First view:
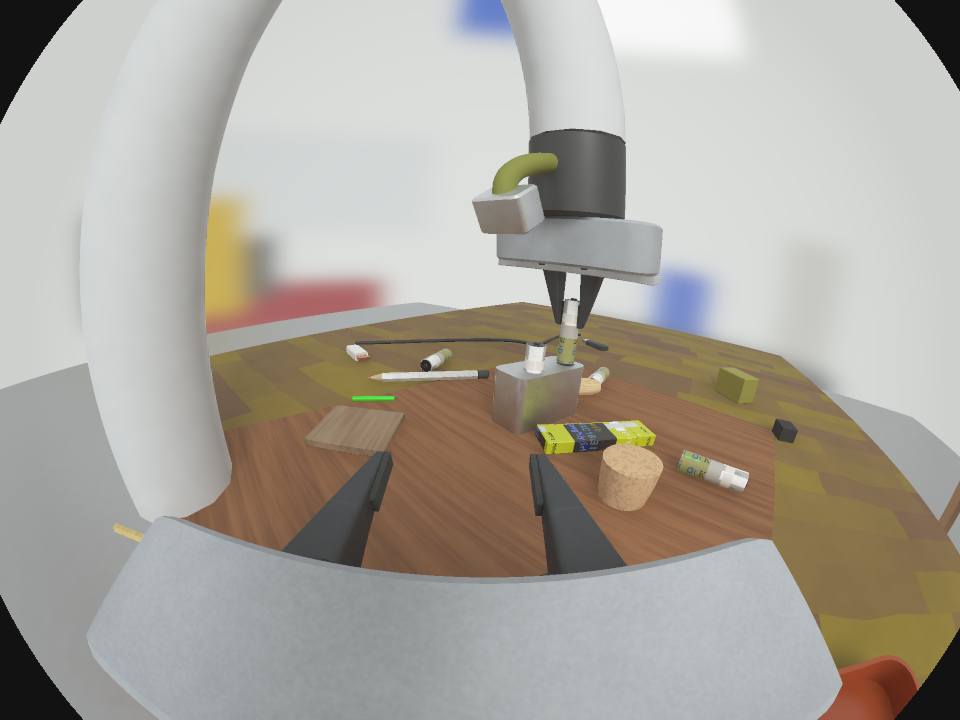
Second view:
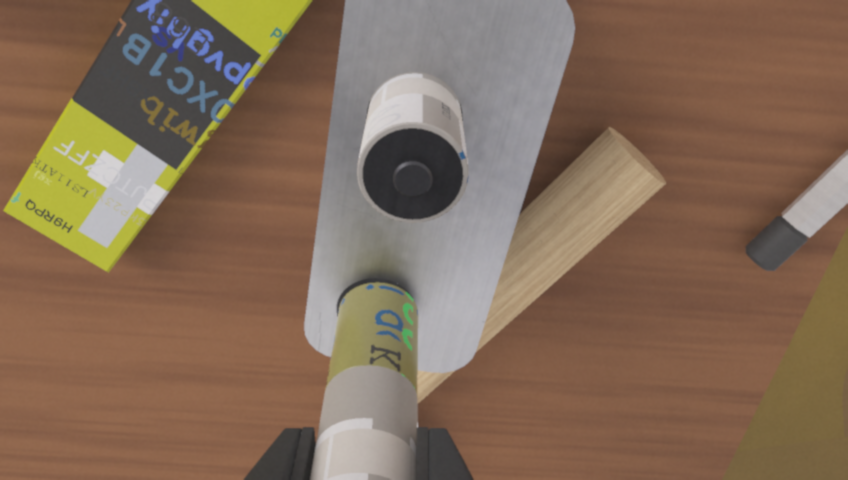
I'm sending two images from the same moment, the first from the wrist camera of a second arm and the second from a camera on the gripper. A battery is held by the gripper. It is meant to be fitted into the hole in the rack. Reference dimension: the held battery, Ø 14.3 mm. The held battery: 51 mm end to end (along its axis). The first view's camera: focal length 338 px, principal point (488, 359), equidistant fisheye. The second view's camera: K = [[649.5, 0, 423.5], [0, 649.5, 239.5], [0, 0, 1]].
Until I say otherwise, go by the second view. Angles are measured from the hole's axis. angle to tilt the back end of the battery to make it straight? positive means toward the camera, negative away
+2°

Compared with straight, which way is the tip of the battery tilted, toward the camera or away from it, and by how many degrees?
Toward the camera, 2°

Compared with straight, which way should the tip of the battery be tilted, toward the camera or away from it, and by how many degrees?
Away from the camera, 2°

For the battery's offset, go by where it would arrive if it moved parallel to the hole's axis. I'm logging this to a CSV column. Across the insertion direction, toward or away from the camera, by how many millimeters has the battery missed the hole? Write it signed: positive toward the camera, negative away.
1

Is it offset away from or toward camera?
Toward

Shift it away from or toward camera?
Away
